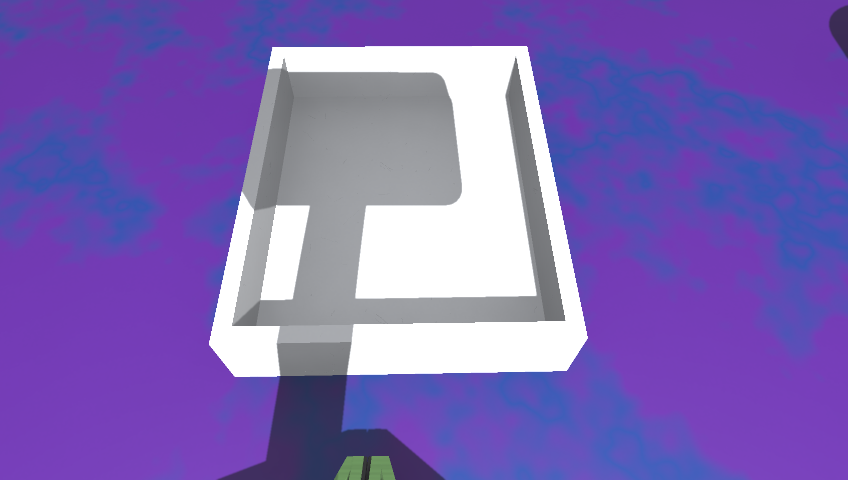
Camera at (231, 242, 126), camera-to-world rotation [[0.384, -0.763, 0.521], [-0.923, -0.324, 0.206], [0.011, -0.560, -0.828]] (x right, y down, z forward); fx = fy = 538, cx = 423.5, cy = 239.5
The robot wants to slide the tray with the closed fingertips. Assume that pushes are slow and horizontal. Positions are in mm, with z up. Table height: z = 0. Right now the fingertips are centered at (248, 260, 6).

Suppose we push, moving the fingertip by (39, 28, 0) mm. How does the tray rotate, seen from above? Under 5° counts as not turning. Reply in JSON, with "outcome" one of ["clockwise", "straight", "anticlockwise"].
{"outcome": "clockwise"}
